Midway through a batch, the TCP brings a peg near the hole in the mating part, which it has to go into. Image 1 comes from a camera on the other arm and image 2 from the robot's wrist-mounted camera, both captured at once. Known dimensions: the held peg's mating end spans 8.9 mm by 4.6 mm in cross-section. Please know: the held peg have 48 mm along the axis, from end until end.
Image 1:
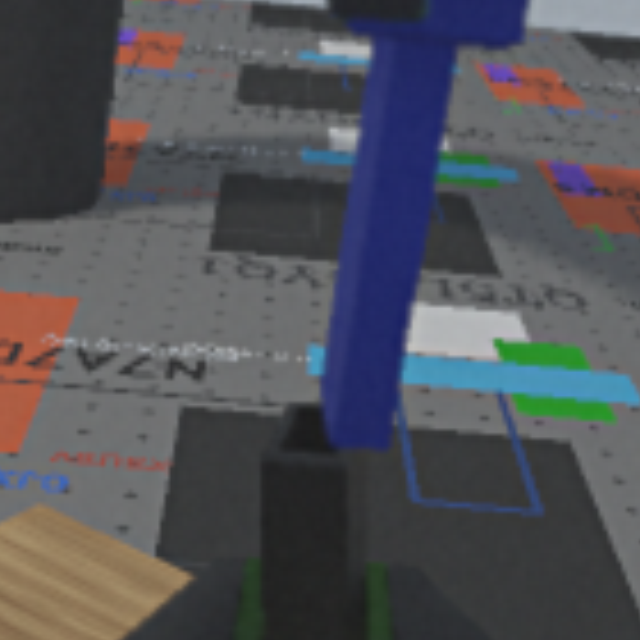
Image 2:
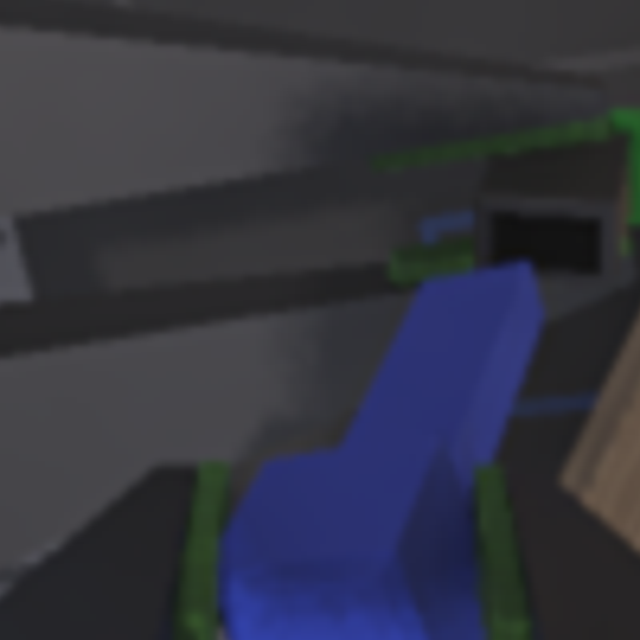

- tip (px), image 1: [353, 418]
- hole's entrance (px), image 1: [316, 430]
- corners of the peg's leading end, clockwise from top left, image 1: [319, 388], [373, 392], [389, 450], [331, 446]
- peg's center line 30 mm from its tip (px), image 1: [410, 63]
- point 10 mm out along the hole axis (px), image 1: [317, 318]
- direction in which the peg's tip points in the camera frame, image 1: [-0.12, 0.93, 0.33]
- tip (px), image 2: [484, 297]
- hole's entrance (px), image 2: [545, 243]
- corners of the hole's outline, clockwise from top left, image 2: [489, 211], [602, 217], [601, 275], [488, 268]
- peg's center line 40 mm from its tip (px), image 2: [360, 583]
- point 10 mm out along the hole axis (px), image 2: [534, 281]
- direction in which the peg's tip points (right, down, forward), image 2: [0.30, -0.28, 0.91]
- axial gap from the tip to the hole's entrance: 3 mm
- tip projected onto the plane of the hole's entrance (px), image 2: [488, 284]
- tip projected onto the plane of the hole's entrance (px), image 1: [352, 457]
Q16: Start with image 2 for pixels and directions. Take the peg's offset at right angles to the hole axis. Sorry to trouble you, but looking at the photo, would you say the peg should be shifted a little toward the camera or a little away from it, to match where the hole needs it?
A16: toward
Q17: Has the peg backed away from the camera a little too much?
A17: Yes
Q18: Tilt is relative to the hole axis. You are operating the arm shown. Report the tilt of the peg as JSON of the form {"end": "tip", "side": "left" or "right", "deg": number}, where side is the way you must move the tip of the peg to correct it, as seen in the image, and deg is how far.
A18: {"end": "tip", "side": "left", "deg": 2}
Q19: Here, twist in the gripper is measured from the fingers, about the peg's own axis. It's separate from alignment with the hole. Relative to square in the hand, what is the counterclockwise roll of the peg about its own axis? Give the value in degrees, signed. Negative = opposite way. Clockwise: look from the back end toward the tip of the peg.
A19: 19
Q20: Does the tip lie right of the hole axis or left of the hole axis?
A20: left
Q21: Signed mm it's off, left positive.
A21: 3 mm
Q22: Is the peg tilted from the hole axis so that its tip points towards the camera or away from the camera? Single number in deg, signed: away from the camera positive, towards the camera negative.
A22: -9
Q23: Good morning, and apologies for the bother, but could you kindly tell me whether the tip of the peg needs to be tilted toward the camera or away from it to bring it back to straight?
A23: Away
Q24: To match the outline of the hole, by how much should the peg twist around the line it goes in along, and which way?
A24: Clockwise, 17°.
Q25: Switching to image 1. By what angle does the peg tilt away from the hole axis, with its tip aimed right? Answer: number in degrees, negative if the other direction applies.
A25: -7
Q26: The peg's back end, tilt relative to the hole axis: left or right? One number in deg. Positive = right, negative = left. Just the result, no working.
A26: 7
